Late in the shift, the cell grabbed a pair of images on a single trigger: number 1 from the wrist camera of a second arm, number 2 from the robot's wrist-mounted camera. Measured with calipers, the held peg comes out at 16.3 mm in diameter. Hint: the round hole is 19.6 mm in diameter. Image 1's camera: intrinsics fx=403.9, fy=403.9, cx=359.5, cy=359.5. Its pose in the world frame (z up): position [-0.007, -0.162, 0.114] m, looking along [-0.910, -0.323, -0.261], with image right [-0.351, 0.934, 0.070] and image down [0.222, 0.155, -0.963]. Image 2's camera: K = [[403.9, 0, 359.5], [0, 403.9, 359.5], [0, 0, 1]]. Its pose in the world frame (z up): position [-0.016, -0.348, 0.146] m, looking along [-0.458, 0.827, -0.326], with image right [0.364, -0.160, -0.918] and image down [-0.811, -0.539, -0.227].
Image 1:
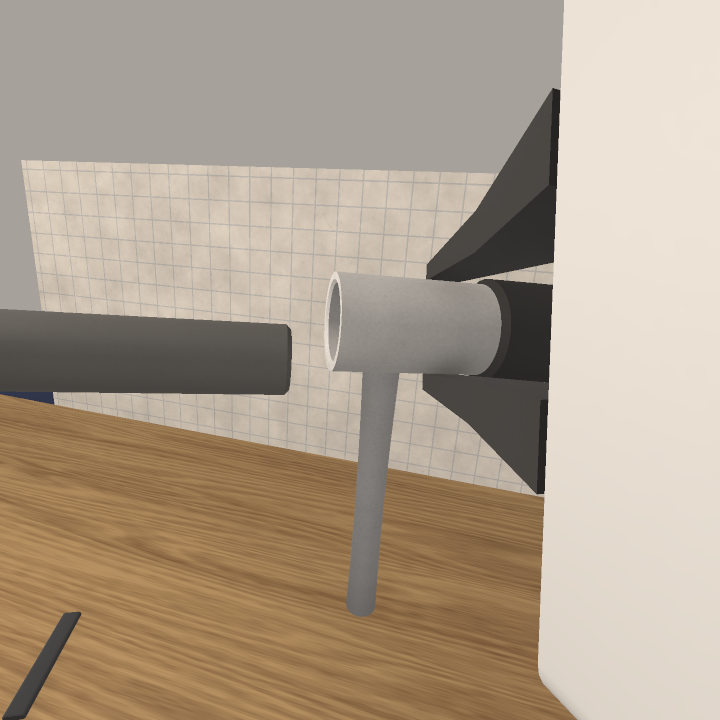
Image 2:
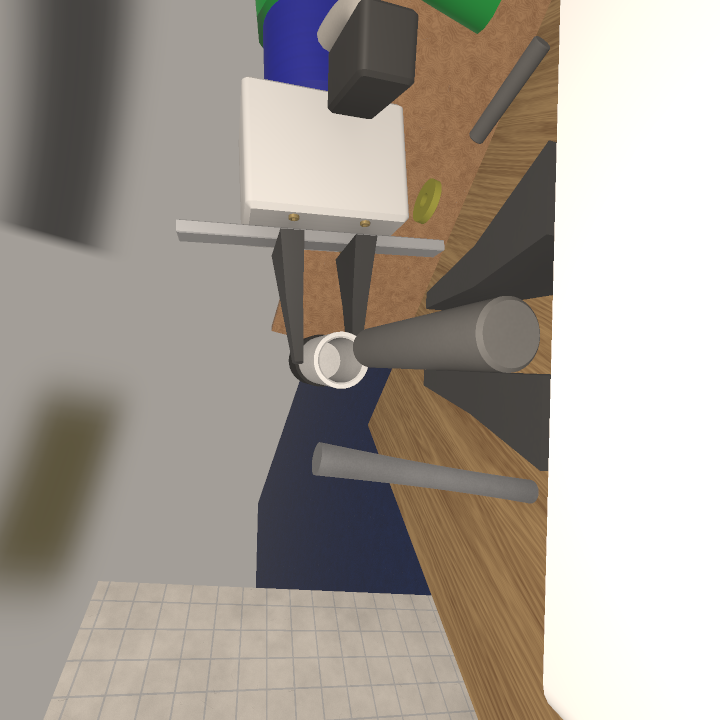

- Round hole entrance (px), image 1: (332, 321)
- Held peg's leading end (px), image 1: (289, 359)
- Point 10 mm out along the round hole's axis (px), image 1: (291, 319)
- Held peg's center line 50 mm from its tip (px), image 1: (38, 351)
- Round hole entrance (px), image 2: (341, 360)
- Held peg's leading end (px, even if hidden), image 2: (370, 347)
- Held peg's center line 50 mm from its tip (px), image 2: (427, 342)
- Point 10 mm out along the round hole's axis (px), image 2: (348, 360)
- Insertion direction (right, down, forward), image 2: [-0.31, 0.00, 0.95]
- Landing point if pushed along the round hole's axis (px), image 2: (362, 348)
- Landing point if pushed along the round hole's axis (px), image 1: (334, 361)
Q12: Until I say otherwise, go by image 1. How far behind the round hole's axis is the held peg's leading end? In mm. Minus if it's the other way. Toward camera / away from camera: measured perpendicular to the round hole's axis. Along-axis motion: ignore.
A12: -5
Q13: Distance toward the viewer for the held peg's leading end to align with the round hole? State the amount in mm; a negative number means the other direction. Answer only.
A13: -5
